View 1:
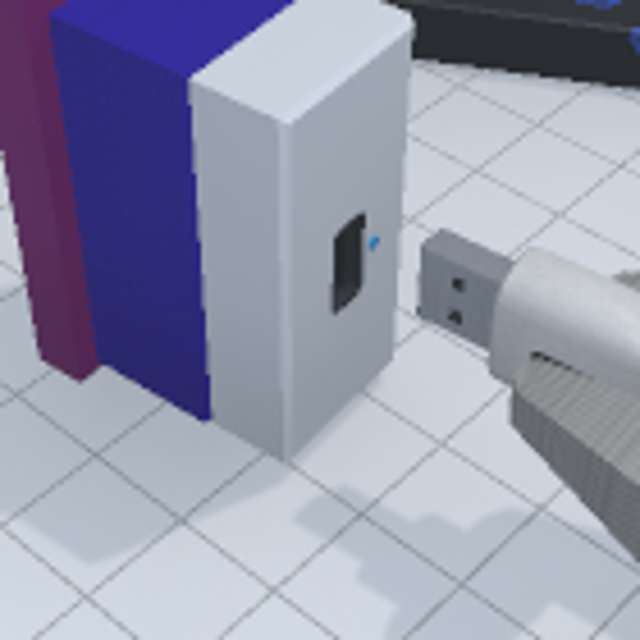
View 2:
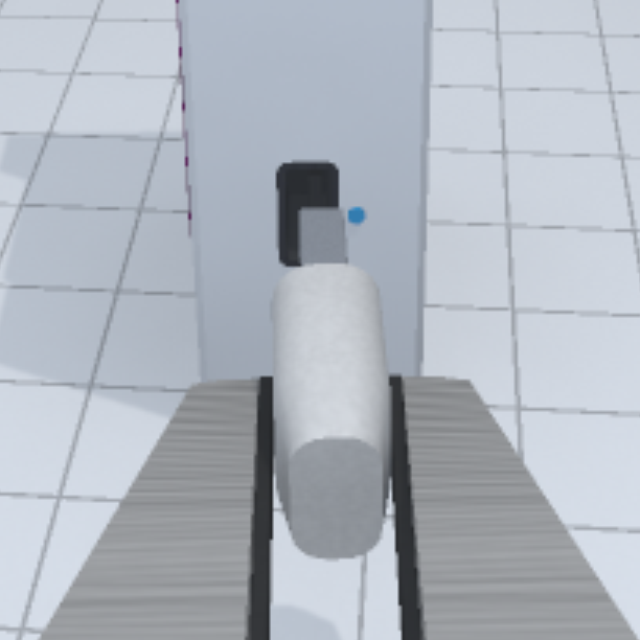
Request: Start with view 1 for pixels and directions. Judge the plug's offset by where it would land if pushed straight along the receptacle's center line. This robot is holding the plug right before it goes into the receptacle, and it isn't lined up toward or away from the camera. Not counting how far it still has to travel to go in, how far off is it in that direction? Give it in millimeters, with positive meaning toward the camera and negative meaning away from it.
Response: +1.8 mm
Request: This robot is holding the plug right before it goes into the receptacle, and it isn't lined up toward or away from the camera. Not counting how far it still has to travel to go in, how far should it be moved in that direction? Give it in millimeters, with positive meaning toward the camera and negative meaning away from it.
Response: -1.8 mm
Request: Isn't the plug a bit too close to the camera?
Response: Yes
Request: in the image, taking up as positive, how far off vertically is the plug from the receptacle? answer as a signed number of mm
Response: +3.5 mm
